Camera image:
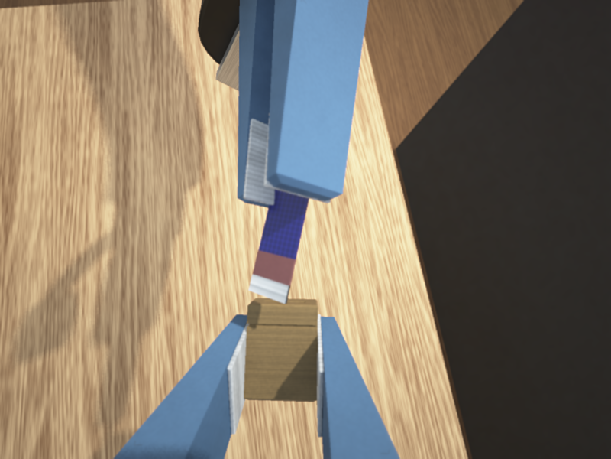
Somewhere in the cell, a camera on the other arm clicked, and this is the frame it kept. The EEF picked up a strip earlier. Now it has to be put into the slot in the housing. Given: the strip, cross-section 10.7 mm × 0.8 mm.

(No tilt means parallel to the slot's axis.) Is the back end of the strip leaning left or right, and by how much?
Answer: Right, 11°
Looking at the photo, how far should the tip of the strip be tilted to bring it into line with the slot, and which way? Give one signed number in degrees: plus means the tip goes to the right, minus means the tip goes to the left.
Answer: 11°
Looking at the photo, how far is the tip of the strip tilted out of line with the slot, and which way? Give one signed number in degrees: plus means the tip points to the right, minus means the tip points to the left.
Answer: -11°
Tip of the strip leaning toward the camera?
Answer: No
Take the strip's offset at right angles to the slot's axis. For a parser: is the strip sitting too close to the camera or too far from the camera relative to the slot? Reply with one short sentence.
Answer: It is too close to the camera.
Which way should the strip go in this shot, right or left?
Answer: It should go right.
